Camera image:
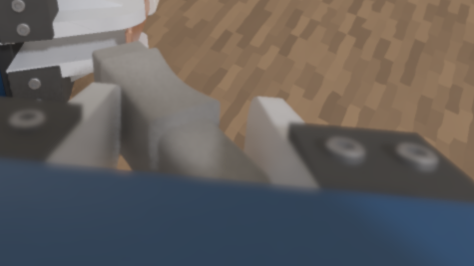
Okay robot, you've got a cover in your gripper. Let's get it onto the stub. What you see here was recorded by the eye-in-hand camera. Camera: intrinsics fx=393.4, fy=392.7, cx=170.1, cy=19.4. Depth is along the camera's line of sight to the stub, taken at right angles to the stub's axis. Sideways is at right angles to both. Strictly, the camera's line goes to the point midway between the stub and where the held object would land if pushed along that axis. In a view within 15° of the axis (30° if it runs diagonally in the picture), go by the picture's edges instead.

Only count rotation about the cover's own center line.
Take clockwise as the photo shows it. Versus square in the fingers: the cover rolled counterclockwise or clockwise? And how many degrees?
counterclockwise, 4 deg
